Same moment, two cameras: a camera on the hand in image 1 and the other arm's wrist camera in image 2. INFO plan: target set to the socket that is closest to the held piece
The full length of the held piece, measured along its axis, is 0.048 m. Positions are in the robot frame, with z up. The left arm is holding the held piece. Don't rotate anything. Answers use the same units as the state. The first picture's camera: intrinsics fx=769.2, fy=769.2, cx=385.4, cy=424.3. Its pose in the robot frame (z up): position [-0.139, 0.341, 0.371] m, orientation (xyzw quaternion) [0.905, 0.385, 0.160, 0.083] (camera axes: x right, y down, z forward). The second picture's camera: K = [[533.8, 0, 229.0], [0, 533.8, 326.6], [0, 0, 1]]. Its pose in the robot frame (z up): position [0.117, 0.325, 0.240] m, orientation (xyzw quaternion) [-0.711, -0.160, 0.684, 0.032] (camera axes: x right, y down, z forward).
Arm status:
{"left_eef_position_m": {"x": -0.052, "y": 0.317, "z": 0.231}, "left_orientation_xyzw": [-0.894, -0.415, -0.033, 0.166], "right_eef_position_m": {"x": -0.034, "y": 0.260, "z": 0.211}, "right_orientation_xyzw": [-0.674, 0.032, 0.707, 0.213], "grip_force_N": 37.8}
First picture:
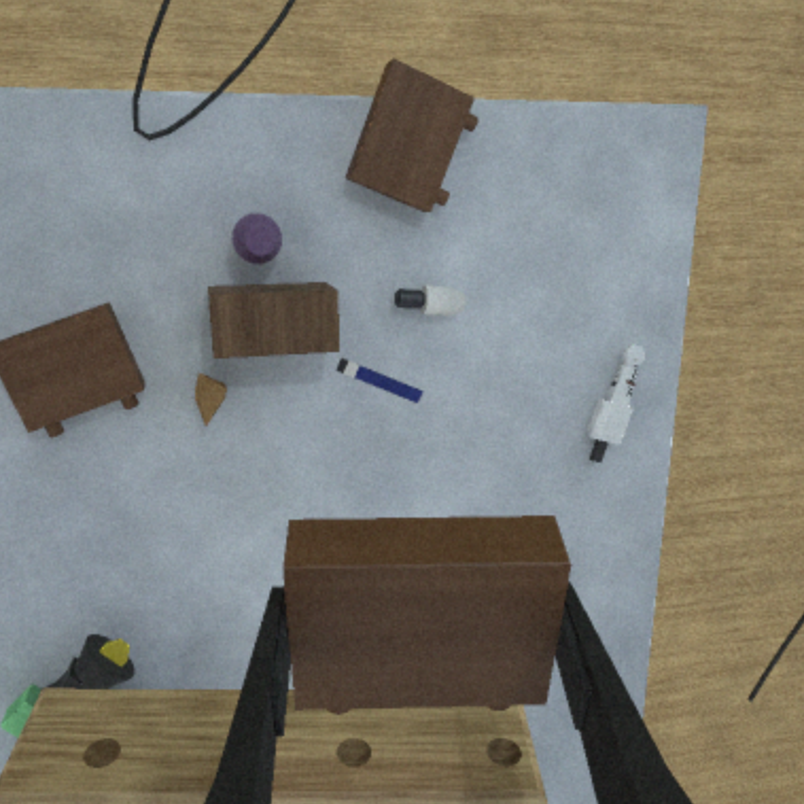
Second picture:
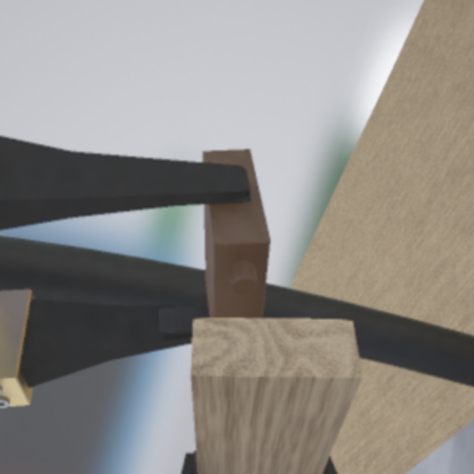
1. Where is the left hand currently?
{"x": -0.052, "y": 0.317, "z": 0.231}
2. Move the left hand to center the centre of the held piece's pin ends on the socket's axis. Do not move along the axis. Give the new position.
{"x": -0.050, "y": 0.320, "z": 0.231}
